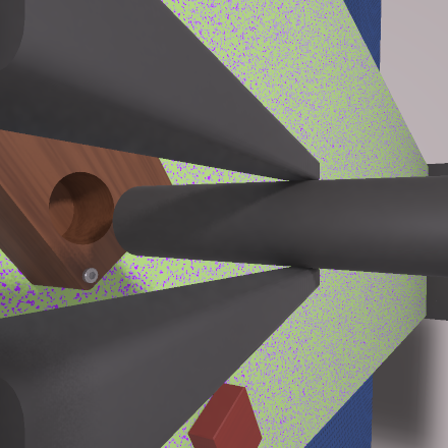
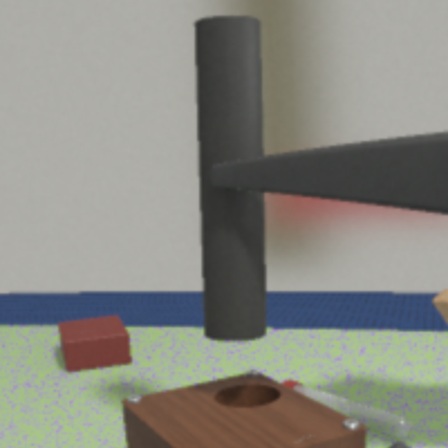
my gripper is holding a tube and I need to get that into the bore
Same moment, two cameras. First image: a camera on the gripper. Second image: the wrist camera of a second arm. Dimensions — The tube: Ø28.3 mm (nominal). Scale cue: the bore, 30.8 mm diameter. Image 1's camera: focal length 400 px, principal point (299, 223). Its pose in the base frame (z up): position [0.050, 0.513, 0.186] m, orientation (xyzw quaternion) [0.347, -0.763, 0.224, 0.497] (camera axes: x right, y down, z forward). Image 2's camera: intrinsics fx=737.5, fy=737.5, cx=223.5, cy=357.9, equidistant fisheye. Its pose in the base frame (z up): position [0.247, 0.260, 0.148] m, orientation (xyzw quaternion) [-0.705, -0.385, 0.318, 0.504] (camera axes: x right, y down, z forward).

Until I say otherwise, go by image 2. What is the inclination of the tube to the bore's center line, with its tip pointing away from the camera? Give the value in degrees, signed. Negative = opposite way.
0
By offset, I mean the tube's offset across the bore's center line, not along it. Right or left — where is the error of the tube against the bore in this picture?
Left
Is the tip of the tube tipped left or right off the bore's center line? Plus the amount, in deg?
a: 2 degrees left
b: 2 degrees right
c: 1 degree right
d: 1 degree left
a
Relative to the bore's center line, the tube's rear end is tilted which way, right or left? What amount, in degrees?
Right, 2 degrees
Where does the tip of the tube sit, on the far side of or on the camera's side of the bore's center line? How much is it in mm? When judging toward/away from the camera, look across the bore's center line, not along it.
Far side, 6 mm
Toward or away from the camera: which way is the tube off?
Away from the camera
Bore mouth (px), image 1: (84, 208)
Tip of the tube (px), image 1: (142, 221)
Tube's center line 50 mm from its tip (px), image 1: (246, 222)
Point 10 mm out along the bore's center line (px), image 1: (101, 208)
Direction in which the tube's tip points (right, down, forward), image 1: [-0.90, -0.02, 0.43]
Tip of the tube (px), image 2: (235, 333)
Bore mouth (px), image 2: (247, 395)
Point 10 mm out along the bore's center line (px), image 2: (246, 374)
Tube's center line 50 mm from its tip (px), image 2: (232, 223)
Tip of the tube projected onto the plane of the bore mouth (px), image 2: (238, 391)
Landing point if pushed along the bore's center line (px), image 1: (94, 221)
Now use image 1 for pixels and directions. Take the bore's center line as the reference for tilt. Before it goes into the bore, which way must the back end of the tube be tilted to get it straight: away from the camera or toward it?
The back end must be tilted 2° away from the camera.
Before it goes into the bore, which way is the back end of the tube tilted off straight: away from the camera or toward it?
The back end is tilted 2° toward the camera.
